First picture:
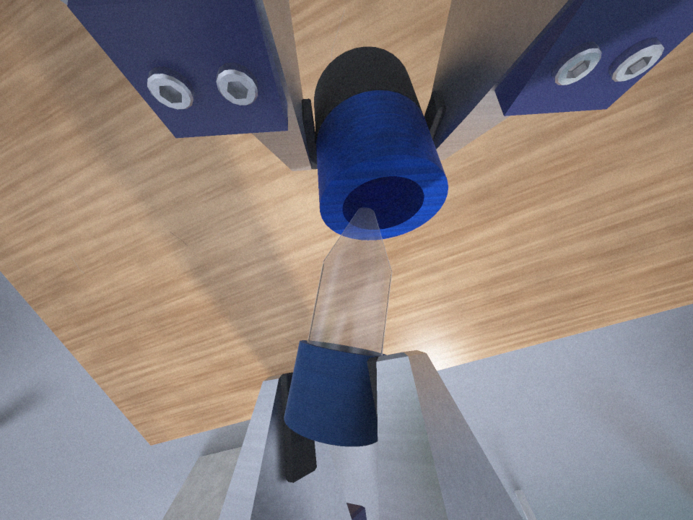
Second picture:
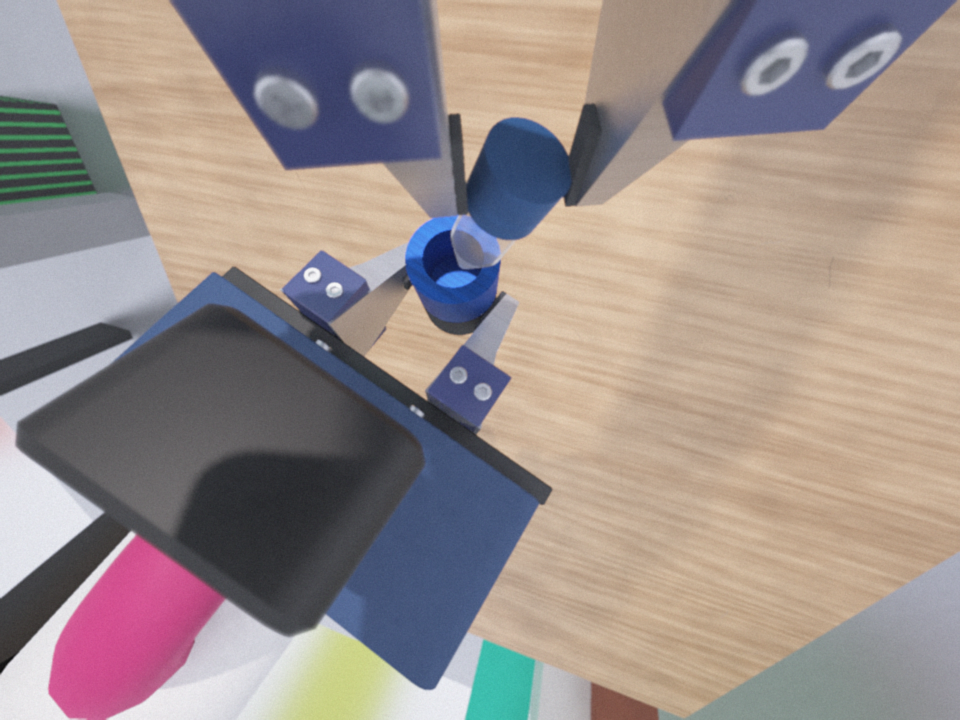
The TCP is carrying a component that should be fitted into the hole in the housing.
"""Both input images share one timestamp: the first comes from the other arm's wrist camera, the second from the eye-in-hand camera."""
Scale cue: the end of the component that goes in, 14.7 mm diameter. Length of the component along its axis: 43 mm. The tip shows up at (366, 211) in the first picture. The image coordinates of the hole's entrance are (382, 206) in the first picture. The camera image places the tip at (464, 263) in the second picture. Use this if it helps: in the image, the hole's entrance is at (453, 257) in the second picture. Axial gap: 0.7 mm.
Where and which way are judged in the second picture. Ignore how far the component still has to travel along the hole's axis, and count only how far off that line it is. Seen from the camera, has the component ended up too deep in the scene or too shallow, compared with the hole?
Too shallow

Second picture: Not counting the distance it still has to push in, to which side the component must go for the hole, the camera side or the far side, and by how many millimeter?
To the far side, 2 mm.

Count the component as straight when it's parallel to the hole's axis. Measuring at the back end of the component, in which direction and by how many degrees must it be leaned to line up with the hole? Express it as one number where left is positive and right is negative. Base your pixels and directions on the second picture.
+19°

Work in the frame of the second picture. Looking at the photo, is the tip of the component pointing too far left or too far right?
It's pointing too far left.
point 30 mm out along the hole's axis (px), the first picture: (410, 344)
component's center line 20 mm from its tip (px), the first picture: (352, 299)
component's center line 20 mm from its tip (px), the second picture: (487, 226)
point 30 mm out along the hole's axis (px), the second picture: (442, 194)
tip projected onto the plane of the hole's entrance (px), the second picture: (464, 264)
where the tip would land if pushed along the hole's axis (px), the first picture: (365, 208)

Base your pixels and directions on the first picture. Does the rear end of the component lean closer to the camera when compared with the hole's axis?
no

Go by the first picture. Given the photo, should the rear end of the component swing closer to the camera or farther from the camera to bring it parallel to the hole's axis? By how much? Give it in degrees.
9 deg closer
